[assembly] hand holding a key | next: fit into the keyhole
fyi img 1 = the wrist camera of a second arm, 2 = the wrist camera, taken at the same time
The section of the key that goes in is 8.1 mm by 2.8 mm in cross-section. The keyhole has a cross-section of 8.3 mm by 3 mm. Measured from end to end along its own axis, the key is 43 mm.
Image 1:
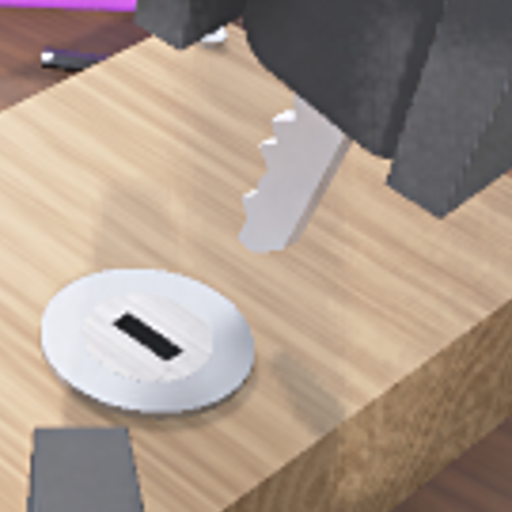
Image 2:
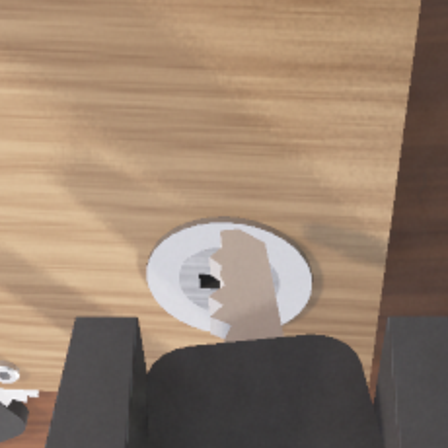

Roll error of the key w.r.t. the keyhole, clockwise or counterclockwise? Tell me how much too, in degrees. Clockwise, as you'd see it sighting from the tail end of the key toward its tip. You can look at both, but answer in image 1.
0 degrees

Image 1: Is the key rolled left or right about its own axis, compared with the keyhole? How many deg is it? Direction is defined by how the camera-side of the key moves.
0 degrees

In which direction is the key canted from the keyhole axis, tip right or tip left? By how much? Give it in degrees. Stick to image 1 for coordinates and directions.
Left, 11 degrees

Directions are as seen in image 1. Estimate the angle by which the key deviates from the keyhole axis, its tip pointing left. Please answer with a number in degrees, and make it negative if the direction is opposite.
11

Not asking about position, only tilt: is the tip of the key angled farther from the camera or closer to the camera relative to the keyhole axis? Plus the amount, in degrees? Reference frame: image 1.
Farther, 3 degrees

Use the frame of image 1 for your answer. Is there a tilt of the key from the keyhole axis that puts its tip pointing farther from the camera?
Yes

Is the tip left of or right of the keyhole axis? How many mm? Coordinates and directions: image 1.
Right, 9.1 mm

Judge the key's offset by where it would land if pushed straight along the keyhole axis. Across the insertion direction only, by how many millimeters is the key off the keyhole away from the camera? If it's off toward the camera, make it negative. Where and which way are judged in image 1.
+11.9 mm

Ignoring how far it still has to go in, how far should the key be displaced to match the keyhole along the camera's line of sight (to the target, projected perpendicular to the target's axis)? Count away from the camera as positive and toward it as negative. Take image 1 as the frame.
-11.9 mm

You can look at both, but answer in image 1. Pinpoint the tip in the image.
x=253, y=241

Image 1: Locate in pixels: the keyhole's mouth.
x=147, y=337

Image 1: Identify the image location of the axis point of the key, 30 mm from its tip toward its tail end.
x=370, y=14

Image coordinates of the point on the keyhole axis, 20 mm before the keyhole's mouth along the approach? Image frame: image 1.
x=174, y=185

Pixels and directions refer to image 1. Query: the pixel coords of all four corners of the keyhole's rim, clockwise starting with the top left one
x=109, y=323, x=128, y=311, x=185, y=351, x=166, y=363

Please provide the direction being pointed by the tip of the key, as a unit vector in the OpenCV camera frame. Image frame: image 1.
[-0.21, 0.59, 0.78]

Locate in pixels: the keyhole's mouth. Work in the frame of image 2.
x=229, y=282

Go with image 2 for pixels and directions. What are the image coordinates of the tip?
x=229, y=238

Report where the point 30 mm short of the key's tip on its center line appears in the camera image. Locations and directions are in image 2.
x=261, y=424

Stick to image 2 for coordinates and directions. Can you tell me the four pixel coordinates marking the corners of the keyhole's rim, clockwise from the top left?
x=198, y=273, x=259, y=276, x=259, y=290, x=199, y=288

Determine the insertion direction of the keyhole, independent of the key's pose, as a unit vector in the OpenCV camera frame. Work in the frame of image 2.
[0.06, -0.79, 0.61]

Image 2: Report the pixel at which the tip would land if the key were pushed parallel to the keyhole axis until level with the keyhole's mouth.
x=233, y=204

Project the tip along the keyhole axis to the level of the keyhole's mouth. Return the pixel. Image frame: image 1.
x=243, y=284
